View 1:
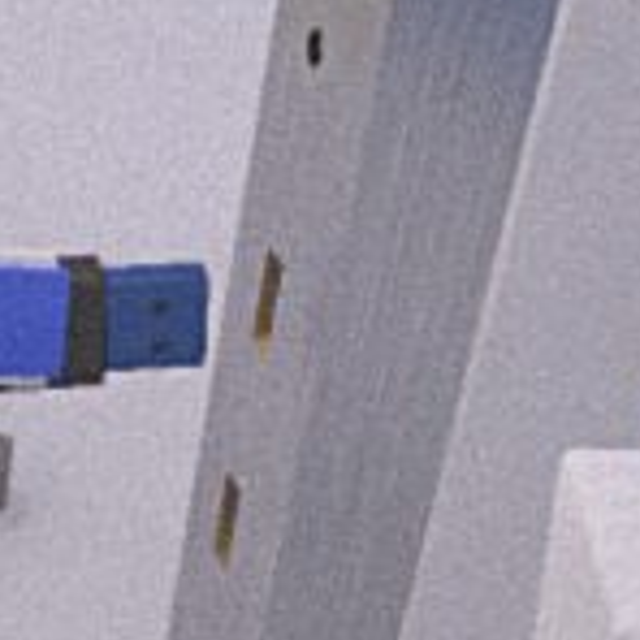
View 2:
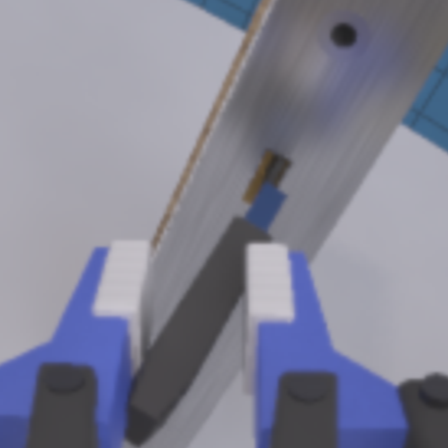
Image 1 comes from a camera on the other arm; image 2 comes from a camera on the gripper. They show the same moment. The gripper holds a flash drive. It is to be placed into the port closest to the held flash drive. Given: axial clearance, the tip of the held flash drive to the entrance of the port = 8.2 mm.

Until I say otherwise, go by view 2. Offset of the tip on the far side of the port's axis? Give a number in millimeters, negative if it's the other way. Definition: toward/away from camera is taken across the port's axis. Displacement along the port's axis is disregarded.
0.8
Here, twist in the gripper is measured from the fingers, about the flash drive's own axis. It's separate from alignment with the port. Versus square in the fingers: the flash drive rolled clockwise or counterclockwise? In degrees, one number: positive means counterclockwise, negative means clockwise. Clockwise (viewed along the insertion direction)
-22
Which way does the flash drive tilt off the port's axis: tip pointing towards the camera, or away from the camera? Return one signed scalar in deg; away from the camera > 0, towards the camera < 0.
-5
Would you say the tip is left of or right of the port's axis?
Right
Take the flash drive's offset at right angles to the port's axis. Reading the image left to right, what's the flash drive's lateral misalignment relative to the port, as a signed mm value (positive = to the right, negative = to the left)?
+1.0 mm
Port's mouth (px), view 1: (267, 302)
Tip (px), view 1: (204, 313)
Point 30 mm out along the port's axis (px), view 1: (23, 311)
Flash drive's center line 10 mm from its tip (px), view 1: (120, 319)
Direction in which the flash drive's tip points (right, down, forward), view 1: [0.99, -0.07, 0.10]
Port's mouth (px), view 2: (265, 181)
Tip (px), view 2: (263, 210)
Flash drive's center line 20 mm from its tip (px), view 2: (220, 282)
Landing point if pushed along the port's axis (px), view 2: (270, 185)
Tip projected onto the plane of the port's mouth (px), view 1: (270, 311)
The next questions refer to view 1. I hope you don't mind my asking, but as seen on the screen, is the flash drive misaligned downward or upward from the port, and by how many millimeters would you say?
Downward, 1.1 mm
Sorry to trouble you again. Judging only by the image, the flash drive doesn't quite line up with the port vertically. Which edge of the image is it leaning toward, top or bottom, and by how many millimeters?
Bottom, 1.1 mm
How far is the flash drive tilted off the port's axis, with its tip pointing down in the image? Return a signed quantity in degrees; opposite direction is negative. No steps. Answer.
-1
